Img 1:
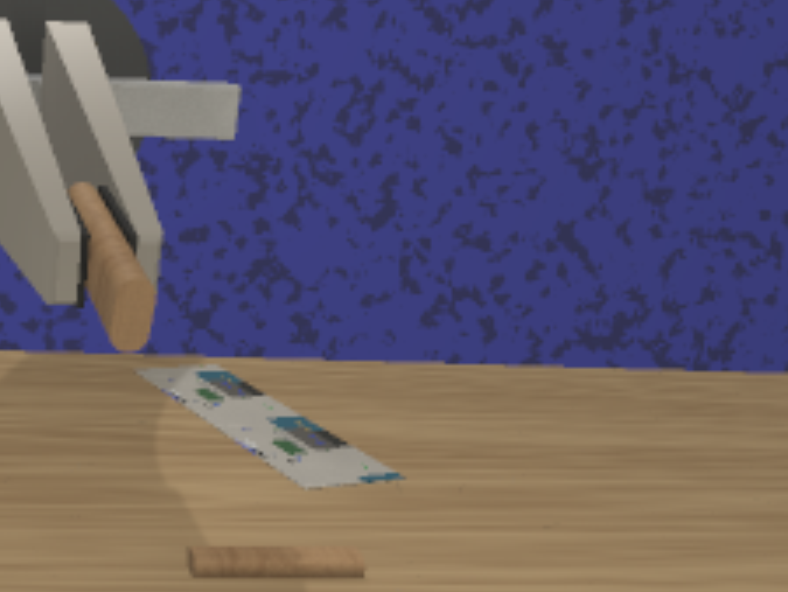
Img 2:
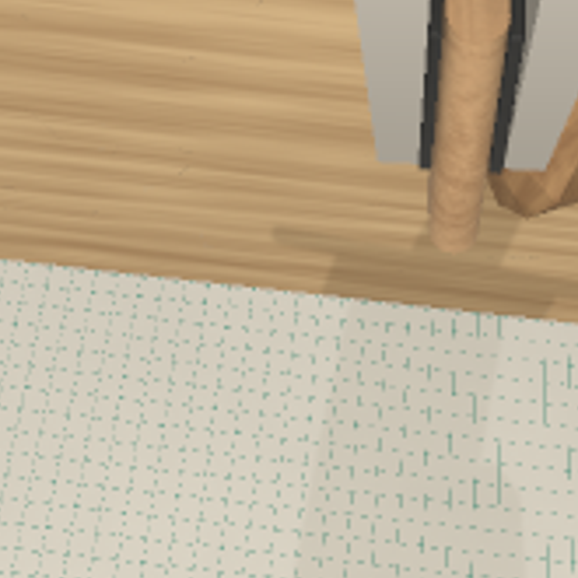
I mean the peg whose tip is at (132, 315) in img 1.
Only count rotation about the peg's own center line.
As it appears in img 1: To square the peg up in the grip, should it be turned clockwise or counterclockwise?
counterclockwise

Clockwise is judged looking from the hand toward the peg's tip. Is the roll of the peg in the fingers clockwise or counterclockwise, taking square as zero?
counterclockwise

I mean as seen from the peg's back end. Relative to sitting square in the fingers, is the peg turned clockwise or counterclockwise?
counterclockwise

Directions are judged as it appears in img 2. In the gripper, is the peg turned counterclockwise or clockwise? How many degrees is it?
counterclockwise, 4 deg
